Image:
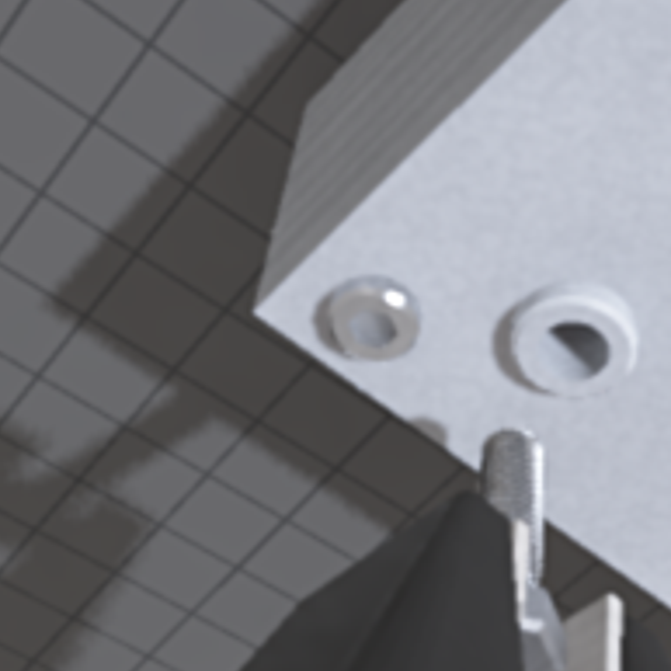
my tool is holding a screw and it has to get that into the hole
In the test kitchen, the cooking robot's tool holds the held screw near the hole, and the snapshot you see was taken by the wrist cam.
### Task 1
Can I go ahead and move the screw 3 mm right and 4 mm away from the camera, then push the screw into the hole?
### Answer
Not yet. That move goes the wrong way. Tilt the screw's rear end 6° away from the camera, pivoting on its tip. Shift the screw 3 mm right and 4 mm toward the camera. Then slide it straight in.
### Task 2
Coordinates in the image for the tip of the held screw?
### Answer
(513, 451)
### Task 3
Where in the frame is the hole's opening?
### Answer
(573, 351)
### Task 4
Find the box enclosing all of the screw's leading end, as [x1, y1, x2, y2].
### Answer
[481, 424, 545, 477]
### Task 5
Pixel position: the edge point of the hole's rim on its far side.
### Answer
(571, 380)
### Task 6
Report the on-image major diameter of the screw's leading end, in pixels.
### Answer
64 px
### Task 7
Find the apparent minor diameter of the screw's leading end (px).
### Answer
53 px
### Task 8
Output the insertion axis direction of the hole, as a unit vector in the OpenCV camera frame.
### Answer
[0.00, -0.74, 0.67]
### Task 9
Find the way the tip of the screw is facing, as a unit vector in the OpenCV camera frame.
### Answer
[-0.03, -0.67, 0.74]
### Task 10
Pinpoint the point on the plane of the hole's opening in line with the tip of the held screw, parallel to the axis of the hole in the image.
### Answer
(518, 395)
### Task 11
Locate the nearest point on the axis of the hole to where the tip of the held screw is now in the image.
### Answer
(570, 407)
